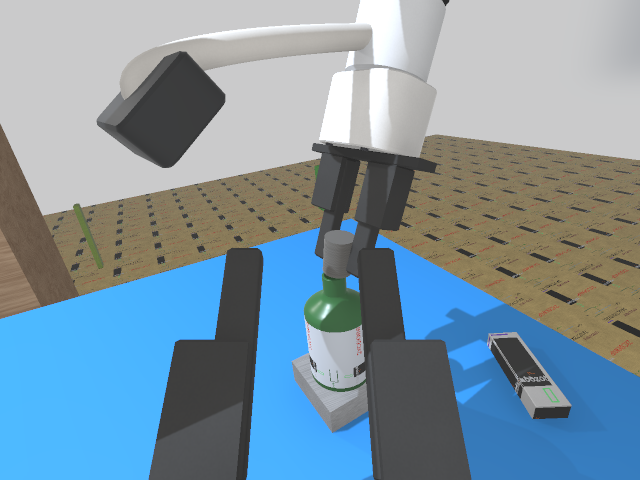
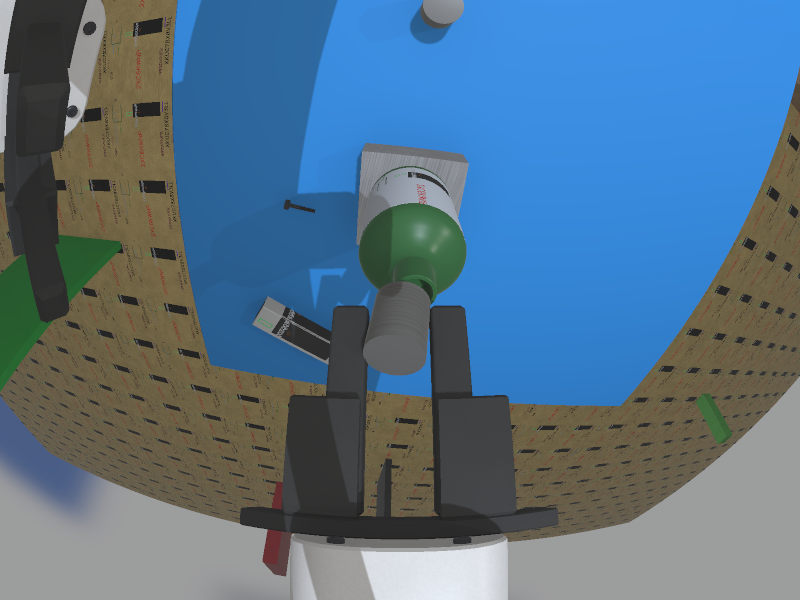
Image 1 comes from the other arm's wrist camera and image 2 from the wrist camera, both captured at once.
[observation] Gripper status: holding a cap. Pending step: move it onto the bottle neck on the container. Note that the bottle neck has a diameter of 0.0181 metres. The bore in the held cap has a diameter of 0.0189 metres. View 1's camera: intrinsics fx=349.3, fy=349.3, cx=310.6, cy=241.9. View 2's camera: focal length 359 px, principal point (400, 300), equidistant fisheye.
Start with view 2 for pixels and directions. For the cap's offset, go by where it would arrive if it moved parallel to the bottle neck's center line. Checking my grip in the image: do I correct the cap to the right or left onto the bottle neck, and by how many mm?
Right, 4.9 mm
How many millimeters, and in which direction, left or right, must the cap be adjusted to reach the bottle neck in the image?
4.9 mm, right
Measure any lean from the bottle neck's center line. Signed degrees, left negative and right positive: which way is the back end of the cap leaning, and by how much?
-7°
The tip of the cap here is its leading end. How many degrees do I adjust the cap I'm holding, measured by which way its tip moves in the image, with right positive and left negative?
-7°
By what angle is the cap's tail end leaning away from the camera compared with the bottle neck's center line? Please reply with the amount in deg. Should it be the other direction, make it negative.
4
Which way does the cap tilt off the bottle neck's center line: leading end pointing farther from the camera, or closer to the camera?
closer
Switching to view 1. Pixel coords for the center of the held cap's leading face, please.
(337, 270)
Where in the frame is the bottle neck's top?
(333, 274)
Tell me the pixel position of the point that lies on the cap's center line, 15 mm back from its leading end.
(338, 252)
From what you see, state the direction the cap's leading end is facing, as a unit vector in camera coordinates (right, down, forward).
[-0.03, 0.88, 0.47]
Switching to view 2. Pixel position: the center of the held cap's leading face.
(402, 302)
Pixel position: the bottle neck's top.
(415, 293)
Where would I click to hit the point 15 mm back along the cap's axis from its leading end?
(398, 329)
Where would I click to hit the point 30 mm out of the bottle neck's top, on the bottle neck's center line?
(417, 346)
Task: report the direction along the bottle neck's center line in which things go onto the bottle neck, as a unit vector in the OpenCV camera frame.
[0.00, -0.61, 0.79]
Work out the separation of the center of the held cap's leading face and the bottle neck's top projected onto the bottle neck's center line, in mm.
5.6
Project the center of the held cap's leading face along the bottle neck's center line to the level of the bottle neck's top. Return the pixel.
(402, 293)
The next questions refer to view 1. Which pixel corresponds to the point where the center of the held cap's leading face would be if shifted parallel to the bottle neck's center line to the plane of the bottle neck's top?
(337, 276)
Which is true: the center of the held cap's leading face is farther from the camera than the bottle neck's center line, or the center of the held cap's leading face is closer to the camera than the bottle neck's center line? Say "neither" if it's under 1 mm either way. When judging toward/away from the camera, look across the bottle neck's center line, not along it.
closer
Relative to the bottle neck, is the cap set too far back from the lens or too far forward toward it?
Too far forward toward the lens, 3.9 mm.
